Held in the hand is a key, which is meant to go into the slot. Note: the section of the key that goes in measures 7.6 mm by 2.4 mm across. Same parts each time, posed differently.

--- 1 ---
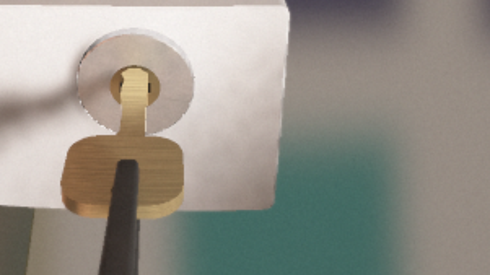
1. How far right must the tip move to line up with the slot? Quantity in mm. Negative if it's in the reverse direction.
1
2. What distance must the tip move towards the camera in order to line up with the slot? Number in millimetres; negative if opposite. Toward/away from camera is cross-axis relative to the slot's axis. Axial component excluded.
-5
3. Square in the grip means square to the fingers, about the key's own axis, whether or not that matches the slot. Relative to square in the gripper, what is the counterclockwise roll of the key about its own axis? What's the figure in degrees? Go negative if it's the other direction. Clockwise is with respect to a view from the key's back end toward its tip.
0
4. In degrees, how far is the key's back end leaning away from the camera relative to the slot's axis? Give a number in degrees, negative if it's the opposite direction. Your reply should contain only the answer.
0
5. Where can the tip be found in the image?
[134, 72]
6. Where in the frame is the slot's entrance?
[135, 87]

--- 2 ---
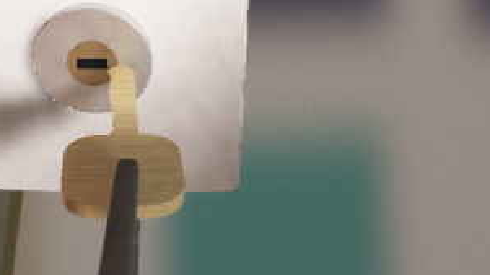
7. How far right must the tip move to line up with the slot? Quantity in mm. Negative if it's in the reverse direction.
-7
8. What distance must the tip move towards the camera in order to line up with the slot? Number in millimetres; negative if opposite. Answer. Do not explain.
1
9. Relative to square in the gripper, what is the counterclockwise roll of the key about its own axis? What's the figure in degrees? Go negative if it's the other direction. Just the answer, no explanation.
-1
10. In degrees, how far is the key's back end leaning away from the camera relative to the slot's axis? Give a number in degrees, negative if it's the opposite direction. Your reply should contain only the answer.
0
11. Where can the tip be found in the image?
[119, 69]
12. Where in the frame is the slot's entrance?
[92, 63]

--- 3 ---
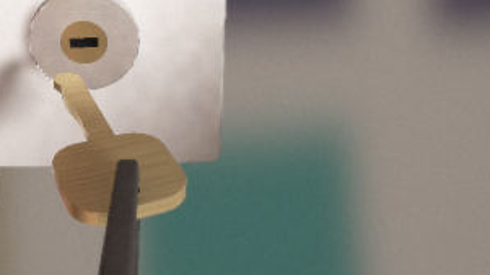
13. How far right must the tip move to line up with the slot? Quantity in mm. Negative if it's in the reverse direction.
5
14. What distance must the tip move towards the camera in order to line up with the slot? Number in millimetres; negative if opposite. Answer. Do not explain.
1
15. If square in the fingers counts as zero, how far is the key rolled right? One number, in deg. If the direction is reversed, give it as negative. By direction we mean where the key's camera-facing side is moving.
0
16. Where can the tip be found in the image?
[62, 76]
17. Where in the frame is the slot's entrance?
[84, 42]

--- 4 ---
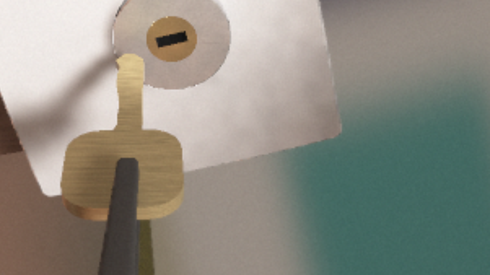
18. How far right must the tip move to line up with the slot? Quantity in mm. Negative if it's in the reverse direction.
11
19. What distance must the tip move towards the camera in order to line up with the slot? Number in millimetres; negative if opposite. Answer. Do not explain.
3
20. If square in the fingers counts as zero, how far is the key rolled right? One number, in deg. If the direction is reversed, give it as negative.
-2
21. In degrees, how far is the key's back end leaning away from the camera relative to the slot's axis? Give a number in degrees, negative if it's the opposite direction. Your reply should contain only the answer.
5
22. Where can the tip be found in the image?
[129, 57]
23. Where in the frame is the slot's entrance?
[171, 39]

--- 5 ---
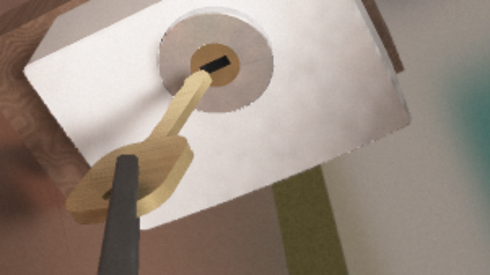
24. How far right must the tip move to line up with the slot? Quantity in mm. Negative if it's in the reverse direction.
3
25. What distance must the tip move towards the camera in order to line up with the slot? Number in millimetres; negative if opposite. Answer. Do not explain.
-1
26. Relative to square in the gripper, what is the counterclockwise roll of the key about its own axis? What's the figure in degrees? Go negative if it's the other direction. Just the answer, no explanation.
27
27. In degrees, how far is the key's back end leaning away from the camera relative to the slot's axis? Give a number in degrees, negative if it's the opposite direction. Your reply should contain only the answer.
3
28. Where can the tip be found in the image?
[201, 75]
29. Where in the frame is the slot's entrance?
[215, 65]

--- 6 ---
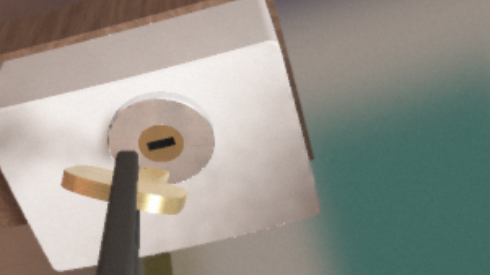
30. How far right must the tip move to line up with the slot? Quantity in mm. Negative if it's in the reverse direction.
1
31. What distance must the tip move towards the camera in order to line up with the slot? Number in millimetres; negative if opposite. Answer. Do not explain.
-2
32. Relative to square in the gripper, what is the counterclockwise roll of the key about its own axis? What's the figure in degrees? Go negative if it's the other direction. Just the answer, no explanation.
-8
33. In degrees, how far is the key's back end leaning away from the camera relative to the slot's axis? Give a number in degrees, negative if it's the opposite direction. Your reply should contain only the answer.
-32
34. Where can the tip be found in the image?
[156, 172]
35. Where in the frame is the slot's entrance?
[161, 143]

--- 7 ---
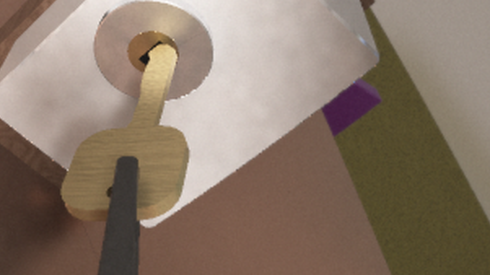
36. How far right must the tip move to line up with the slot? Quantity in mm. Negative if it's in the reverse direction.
-3
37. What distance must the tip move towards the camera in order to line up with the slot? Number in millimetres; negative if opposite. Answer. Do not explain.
-3
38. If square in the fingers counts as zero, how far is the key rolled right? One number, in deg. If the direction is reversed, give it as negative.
-12
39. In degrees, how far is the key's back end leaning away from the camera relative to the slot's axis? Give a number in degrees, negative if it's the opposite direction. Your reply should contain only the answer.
5
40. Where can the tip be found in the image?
[163, 48]
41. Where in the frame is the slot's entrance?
[153, 53]

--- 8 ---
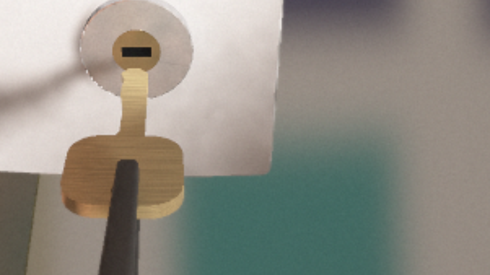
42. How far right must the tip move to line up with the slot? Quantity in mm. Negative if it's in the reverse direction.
0
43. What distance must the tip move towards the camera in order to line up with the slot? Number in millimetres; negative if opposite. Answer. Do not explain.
0
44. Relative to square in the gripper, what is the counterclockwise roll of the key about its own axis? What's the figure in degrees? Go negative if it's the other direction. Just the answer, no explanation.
0
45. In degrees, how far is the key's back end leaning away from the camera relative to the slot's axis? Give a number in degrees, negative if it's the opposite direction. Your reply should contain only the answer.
0
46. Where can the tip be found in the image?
[134, 72]
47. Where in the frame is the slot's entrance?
[136, 51]
